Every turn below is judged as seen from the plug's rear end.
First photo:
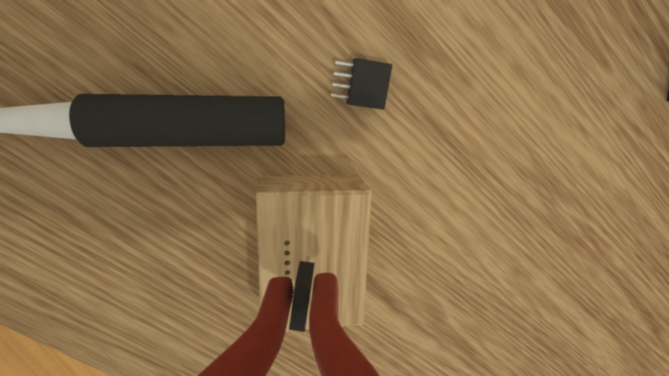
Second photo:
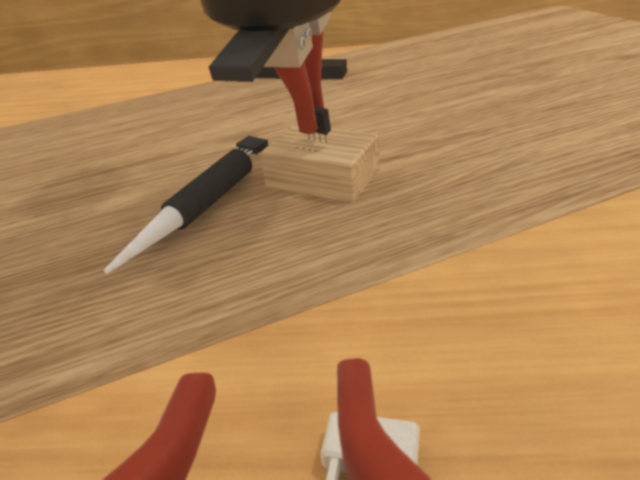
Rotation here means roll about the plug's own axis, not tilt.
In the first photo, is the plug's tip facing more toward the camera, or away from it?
away

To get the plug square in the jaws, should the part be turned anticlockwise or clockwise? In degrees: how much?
anticlockwise, 15°

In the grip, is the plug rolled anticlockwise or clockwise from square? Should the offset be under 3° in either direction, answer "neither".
clockwise
